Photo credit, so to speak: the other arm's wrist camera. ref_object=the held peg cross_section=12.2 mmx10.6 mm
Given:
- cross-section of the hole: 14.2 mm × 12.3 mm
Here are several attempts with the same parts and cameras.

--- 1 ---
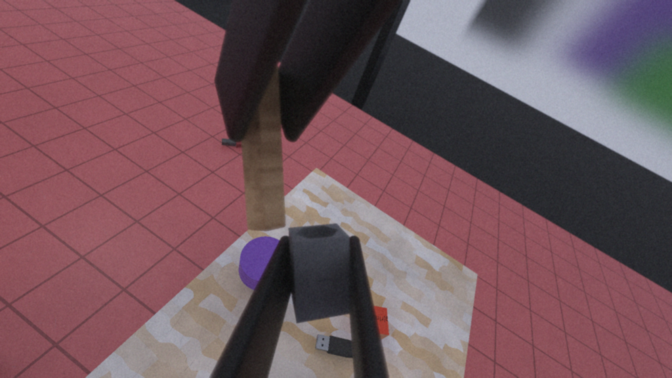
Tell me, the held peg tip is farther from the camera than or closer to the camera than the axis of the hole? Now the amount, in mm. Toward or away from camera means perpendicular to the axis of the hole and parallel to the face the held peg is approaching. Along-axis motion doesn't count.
4.3 mm closer
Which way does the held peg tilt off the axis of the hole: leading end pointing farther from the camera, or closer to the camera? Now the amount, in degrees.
0 degrees
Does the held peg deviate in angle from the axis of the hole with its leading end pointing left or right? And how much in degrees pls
0 degrees
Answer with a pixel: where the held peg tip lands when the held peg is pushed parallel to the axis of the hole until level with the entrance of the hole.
(268, 239)
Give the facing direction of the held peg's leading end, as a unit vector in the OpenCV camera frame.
[0.02, 0.99, 0.15]

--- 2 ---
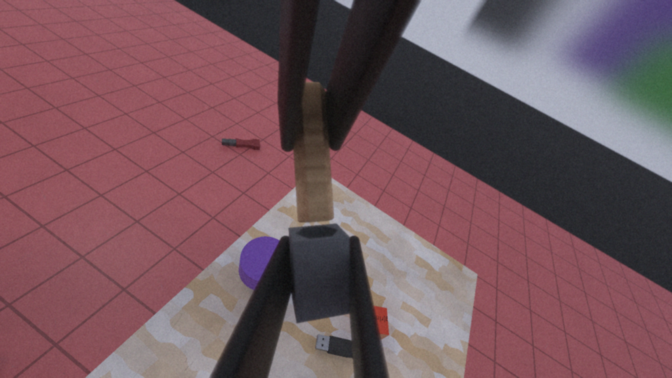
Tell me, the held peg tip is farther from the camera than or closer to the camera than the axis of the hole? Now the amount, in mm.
1.9 mm farther
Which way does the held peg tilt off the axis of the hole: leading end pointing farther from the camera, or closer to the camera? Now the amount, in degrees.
11 degrees closer
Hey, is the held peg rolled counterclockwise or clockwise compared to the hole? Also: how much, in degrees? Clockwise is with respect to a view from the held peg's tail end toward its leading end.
0 degrees
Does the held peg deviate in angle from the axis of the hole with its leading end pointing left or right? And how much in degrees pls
2 degrees right
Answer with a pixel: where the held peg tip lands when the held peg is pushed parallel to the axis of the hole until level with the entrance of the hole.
(316, 229)
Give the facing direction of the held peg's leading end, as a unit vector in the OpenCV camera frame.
[0.07, 1.00, -0.05]

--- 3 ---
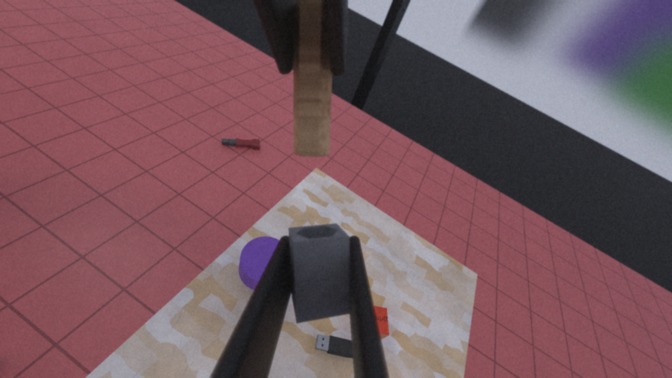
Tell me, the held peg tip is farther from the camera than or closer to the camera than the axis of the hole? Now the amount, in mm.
6.6 mm farther
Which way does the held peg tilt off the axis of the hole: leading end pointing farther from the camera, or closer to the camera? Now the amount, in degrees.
6 degrees farther
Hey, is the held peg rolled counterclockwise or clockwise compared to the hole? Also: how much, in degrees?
20 degrees clockwise
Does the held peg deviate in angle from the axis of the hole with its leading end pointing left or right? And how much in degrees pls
3 degrees left
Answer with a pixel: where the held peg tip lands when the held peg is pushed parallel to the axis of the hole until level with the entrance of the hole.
(313, 226)
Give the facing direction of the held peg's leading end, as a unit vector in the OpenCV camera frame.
[-0.04, 0.97, 0.24]

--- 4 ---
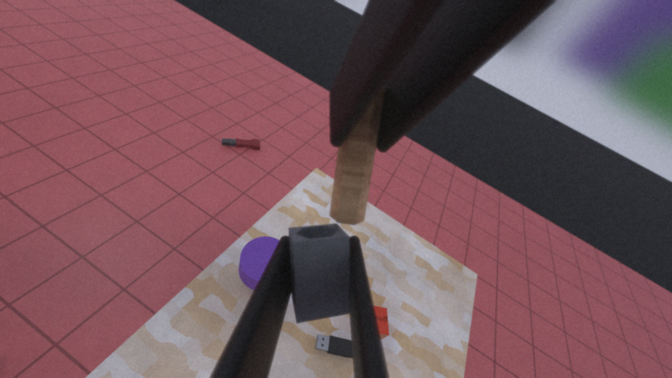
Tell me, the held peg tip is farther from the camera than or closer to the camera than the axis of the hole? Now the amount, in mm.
6.0 mm farther
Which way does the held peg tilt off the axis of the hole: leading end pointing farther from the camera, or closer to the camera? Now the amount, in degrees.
4 degrees farther
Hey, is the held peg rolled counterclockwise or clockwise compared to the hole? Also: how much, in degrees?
18 degrees clockwise
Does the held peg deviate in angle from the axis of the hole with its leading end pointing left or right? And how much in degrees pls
8 degrees left
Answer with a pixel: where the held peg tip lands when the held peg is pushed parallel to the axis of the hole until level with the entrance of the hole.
(346, 225)
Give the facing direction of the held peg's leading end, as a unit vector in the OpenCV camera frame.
[-0.13, 0.97, 0.21]

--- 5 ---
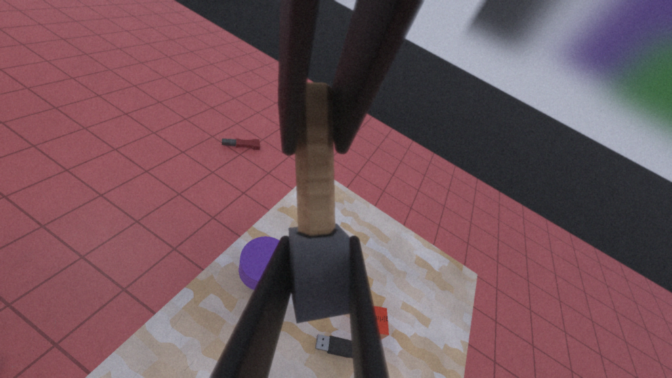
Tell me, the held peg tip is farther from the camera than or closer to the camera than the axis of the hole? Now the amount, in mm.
0.0 mm
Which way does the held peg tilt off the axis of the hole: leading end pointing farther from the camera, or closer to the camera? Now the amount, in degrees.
0 degrees
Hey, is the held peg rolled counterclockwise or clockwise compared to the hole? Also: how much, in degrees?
0 degrees
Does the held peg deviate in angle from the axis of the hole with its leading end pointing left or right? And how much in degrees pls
0 degrees
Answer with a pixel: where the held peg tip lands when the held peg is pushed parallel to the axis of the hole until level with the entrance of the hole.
(317, 231)
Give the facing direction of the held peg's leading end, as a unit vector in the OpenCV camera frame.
[0.02, 0.99, 0.15]

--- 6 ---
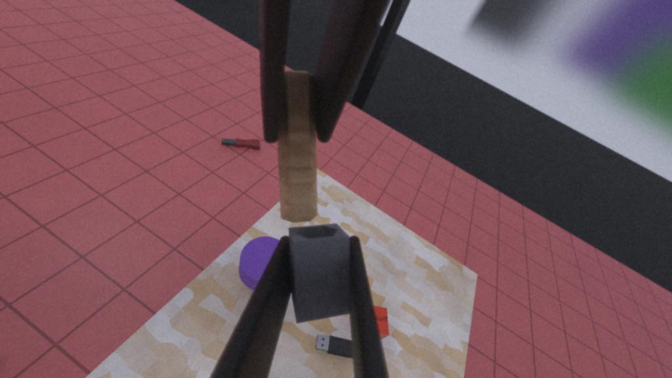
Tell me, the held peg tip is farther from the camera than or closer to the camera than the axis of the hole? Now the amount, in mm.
3.0 mm farther
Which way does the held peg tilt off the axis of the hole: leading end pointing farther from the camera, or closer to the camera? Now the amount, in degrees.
2 degrees farther
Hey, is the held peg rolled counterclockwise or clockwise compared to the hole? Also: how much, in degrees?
2 degrees counterclockwise
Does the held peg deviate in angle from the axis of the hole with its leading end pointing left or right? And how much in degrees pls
1 degree left
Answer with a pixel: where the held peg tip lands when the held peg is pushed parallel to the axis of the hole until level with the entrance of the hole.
(299, 229)
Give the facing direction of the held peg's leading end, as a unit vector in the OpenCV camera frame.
[0.01, 0.98, 0.18]

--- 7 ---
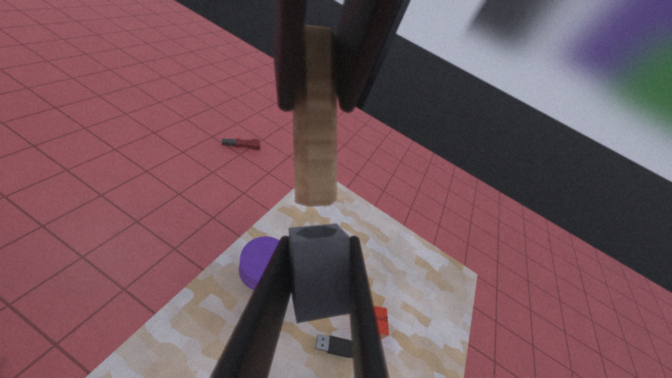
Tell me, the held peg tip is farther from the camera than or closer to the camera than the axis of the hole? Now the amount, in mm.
8.7 mm closer
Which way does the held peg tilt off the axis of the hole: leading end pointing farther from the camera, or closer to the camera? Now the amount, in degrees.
1 degree farther
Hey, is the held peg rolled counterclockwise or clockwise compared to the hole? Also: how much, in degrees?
1 degree counterclockwise
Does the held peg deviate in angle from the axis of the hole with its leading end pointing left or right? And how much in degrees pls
1 degree left
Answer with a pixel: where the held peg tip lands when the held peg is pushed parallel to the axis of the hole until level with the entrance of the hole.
(317, 240)
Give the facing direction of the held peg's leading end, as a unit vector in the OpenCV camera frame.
[0.00, 0.99, 0.16]

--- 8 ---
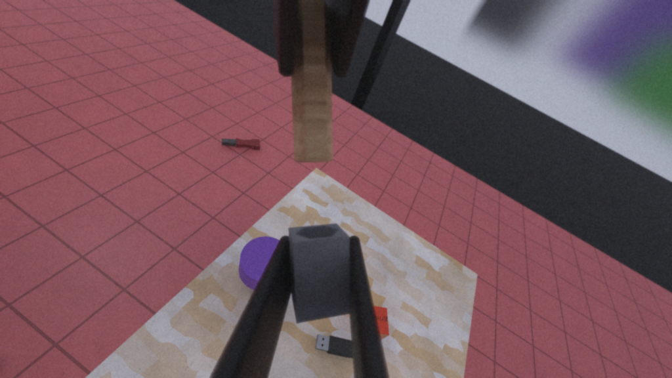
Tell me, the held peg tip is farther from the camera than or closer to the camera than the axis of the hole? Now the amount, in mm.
0.4 mm farther
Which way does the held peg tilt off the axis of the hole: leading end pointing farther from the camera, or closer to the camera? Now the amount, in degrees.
0 degrees
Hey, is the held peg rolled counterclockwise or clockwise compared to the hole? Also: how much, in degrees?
0 degrees
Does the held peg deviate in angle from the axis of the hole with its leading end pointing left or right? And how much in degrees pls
0 degrees
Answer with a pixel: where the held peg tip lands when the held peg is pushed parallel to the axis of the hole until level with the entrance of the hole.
(316, 231)
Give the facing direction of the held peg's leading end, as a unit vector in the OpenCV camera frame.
[0.02, 0.99, 0.15]
